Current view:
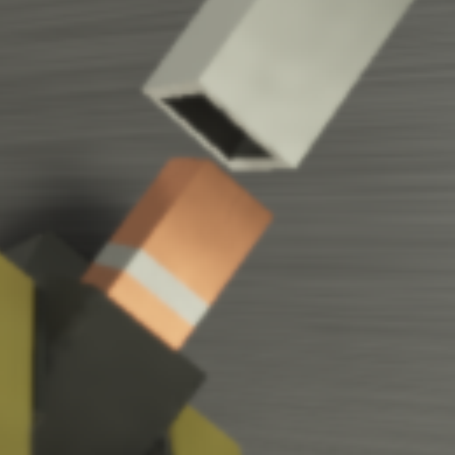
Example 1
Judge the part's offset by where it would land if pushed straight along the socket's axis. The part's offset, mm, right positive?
3.4 mm
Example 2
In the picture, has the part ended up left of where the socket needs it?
No
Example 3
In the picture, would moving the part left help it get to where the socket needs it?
Yes
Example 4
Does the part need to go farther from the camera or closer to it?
Farther from the camera, by 3.5 mm.
